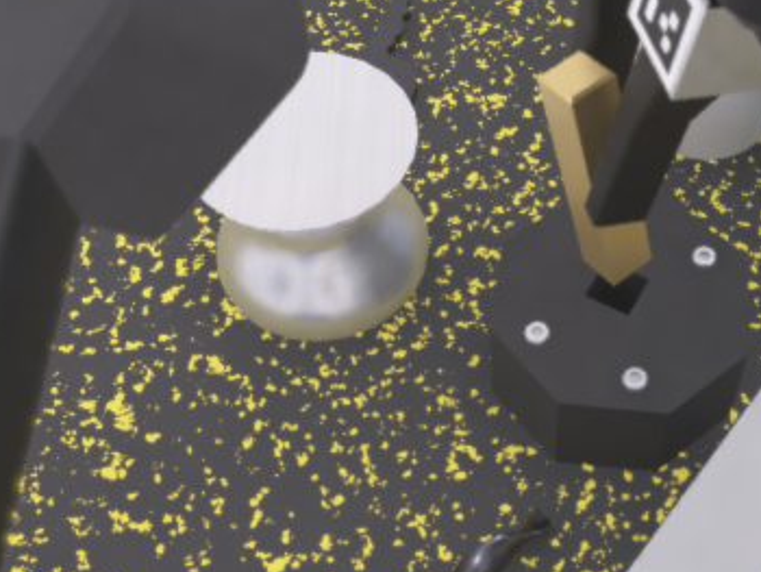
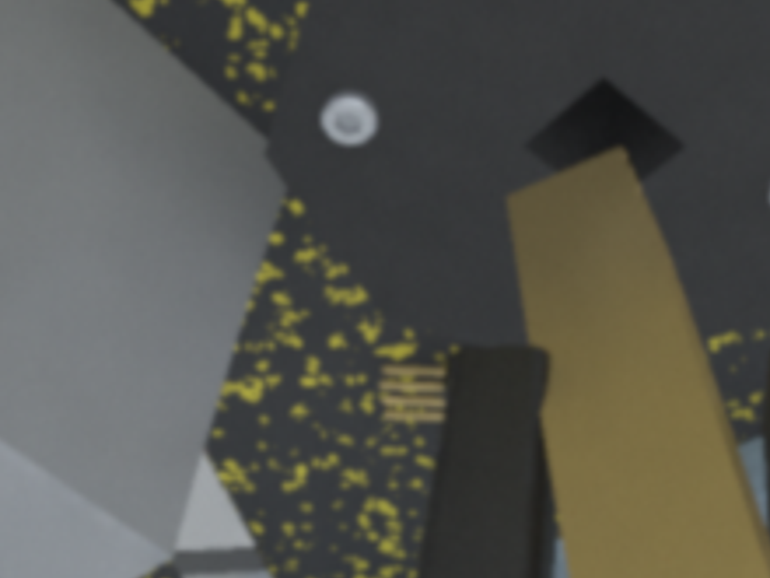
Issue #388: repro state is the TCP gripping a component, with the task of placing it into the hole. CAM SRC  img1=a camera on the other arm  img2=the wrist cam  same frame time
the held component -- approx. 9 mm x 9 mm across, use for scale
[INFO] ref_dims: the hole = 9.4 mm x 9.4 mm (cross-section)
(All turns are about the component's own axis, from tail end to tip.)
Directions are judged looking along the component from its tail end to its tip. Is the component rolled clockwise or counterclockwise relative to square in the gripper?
Counterclockwise
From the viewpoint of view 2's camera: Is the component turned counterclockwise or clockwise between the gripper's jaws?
Counterclockwise
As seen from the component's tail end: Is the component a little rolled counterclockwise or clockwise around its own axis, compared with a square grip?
Counterclockwise
